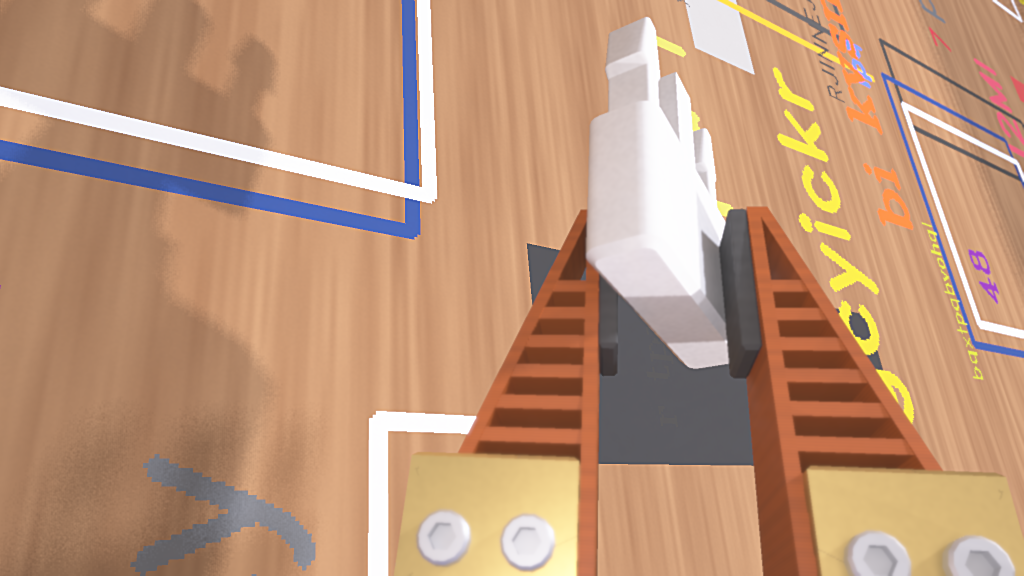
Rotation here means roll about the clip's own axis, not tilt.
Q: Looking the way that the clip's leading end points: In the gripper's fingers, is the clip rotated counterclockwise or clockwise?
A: Counterclockwise
